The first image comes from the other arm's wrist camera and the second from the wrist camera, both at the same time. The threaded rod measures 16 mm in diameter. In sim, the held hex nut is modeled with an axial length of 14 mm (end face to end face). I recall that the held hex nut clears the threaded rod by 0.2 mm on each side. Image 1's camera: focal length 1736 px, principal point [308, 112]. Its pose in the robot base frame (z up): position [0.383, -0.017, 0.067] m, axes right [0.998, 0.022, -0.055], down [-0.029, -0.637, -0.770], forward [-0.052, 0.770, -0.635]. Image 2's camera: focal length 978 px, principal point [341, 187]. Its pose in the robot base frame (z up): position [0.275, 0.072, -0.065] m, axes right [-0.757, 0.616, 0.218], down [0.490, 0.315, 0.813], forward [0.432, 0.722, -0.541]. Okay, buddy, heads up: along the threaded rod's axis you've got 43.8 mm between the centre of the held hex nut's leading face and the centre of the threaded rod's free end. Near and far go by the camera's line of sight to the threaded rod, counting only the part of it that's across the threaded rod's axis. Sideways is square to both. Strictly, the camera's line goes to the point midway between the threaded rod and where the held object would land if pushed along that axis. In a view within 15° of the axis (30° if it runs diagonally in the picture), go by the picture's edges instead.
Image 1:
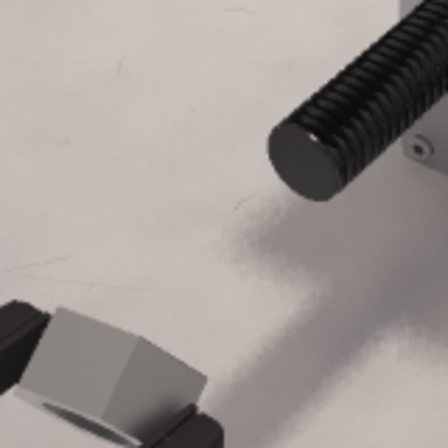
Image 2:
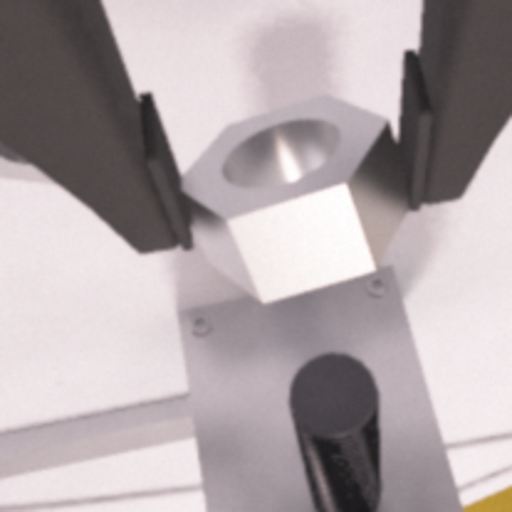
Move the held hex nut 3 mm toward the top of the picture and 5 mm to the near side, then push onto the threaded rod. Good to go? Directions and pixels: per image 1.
No. Swing the held hex nut's tail end 23° toward the top of the picture and 17° to the near side, pivoting on its leading end. Then make that move, and push it straight on.
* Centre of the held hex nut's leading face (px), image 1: [128, 346]
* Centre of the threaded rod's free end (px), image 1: [300, 165]
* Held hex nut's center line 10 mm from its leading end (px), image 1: [100, 405]
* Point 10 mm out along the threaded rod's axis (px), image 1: [263, 198]
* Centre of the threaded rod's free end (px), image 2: [333, 393]
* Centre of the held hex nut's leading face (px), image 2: [311, 233]
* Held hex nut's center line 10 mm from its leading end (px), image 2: [289, 174]
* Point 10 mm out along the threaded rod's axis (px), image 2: [330, 370]
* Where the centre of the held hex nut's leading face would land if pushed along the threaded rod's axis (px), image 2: [328, 359]
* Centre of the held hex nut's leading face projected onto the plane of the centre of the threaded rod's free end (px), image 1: [300, 191]
